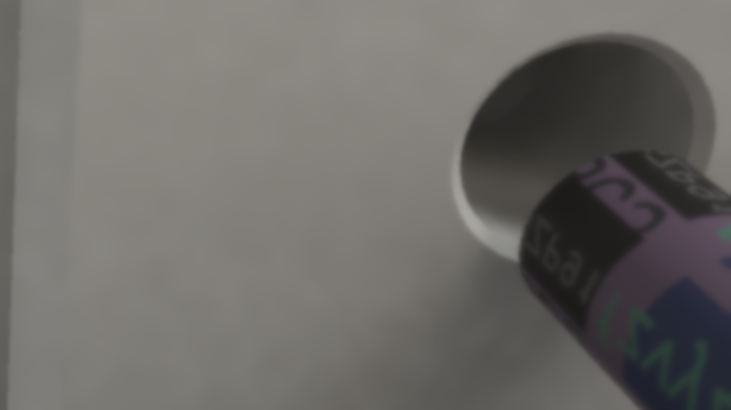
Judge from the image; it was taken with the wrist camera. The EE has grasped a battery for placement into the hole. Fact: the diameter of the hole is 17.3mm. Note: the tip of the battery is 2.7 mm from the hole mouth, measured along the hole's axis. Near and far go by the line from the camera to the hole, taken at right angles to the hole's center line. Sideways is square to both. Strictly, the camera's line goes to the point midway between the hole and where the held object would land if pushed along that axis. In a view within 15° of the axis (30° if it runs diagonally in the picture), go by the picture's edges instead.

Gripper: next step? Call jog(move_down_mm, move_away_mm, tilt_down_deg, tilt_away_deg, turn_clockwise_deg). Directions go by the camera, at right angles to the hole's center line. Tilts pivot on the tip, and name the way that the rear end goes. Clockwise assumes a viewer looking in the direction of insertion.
jog(-2.9, -4.7, -1, -4, 0)
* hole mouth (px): [583, 154]
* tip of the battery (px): [612, 232]
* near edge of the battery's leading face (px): [552, 182]
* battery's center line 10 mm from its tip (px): [696, 309]
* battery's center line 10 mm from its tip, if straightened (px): [691, 303]
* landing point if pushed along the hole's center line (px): [593, 215]
